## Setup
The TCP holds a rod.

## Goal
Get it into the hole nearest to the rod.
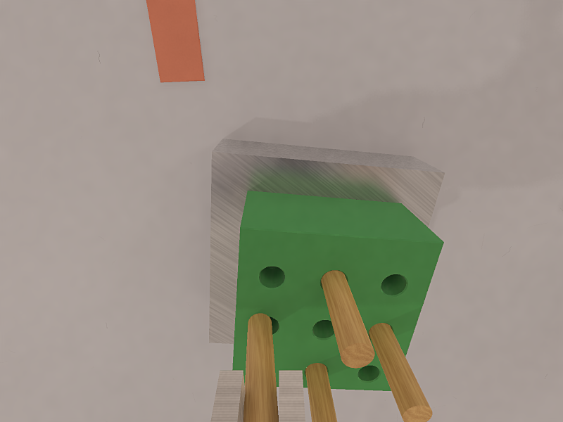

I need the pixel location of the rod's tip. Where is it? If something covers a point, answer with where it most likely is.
(259, 323)
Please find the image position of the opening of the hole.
(266, 327)
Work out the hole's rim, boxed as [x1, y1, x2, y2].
[254, 317, 279, 336]
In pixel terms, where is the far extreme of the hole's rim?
(266, 336)
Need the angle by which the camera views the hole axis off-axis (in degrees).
43
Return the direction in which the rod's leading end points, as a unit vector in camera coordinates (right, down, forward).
[-0.07, -0.24, 0.97]
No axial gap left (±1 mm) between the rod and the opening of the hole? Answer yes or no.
yes
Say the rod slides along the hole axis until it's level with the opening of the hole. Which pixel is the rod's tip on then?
(259, 322)
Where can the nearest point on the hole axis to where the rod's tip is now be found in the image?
(266, 328)
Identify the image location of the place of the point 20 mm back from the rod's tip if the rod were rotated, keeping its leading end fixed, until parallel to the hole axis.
(258, 365)
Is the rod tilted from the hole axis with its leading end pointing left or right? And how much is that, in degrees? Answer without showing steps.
2° left
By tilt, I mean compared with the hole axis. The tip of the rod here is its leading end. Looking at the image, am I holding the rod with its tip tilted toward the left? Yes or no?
Yes
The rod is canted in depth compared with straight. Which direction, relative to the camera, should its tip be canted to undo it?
Toward the camera
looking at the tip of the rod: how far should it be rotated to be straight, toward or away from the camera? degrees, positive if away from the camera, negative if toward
-8°
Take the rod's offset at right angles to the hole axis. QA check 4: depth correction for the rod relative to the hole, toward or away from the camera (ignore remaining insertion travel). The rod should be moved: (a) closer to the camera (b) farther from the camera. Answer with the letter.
b
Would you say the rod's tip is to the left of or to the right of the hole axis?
left
